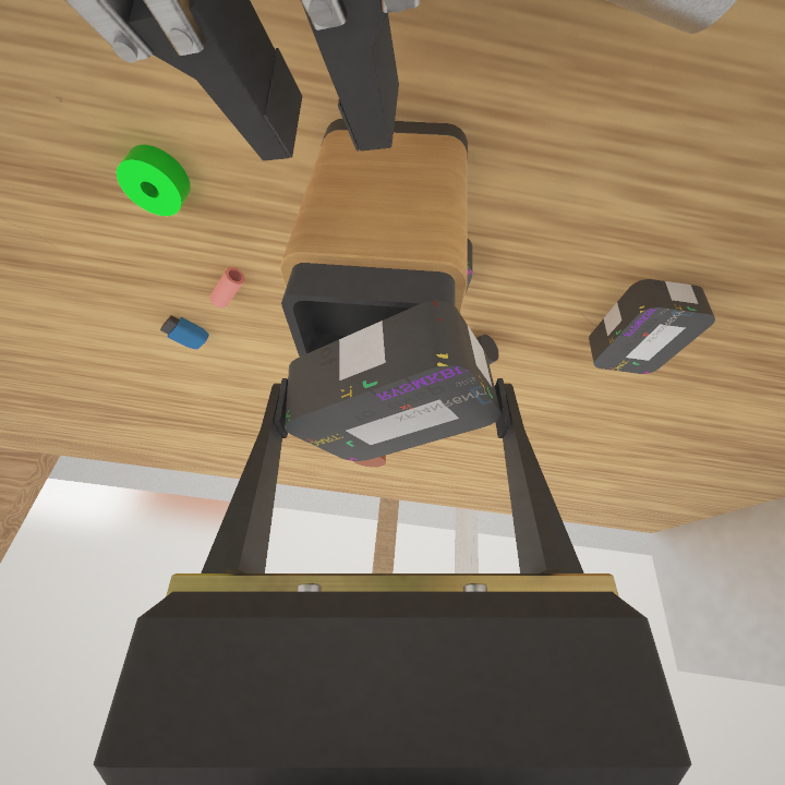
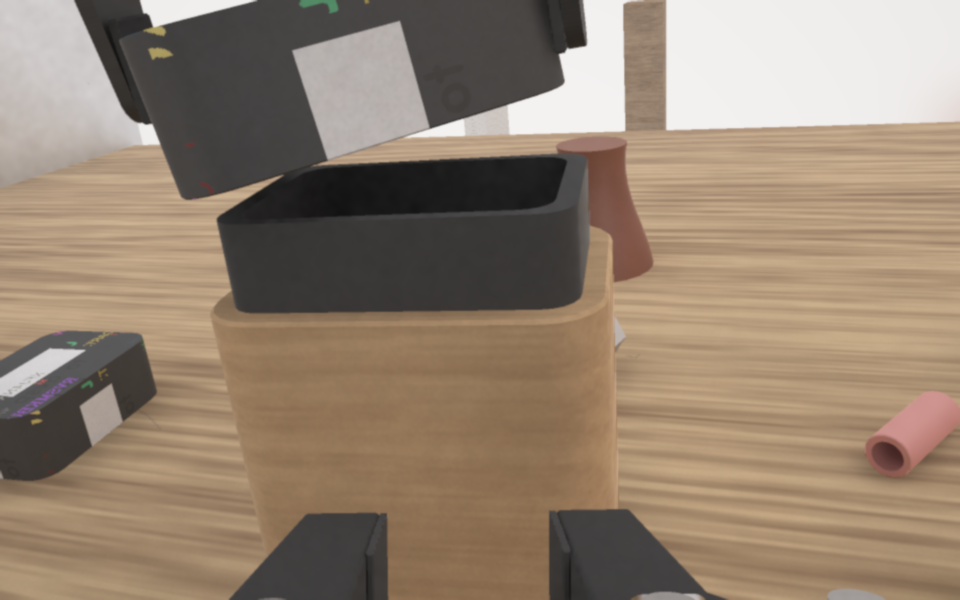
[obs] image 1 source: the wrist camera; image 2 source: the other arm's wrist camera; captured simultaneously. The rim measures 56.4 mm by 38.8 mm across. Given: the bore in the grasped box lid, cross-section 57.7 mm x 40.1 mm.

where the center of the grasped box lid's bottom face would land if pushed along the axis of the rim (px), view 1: (391, 345)
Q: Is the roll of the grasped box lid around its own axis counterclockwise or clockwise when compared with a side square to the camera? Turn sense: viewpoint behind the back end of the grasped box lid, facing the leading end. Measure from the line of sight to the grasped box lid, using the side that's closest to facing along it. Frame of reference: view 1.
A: counterclockwise
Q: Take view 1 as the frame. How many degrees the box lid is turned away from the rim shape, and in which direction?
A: 29.5° counterclockwise
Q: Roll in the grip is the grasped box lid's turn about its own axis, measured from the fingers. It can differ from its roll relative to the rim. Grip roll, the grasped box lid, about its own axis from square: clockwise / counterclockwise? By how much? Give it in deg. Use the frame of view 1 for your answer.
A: counterclockwise, 29.5°
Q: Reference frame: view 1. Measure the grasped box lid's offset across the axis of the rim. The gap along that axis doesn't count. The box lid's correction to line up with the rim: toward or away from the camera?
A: Toward
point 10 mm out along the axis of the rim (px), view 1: (365, 362)
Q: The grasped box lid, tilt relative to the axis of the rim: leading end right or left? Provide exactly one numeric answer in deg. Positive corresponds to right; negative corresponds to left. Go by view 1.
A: -9.8
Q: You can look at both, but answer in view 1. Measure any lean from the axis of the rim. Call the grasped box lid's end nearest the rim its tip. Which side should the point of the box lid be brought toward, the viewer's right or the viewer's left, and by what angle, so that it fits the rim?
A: The viewer's right, 9.8°
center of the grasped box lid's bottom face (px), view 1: (389, 365)
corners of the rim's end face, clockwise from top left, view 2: (202, 225), (297, 166), (588, 151), (576, 212)
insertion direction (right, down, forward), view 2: [0.09, 0.92, 0.38]
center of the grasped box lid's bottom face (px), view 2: (365, 132)
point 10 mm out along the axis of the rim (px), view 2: (406, 125)
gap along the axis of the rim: 8.8 mm
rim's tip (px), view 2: (413, 185)
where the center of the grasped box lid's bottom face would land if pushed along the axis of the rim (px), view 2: (372, 183)
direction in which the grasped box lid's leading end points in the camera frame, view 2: [0.25, 0.91, 0.33]
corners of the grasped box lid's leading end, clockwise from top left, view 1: (278, 365), (446, 291), (493, 364), (352, 413)
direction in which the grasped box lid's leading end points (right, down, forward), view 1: [-0.08, -0.86, 0.50]
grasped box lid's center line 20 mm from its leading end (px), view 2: (327, 9)
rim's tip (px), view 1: (369, 338)
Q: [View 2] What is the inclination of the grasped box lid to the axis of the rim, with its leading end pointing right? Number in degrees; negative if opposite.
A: 9.3
